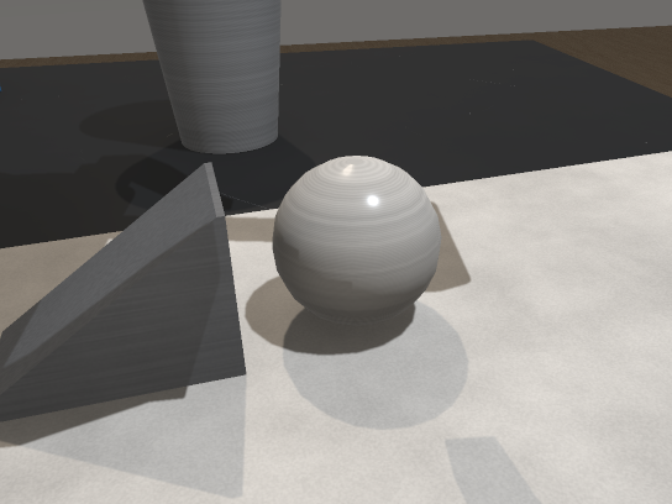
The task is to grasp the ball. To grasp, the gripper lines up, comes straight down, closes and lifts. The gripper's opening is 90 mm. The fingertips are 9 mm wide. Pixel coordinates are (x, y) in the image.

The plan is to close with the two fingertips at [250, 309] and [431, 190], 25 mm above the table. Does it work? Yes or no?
Yes
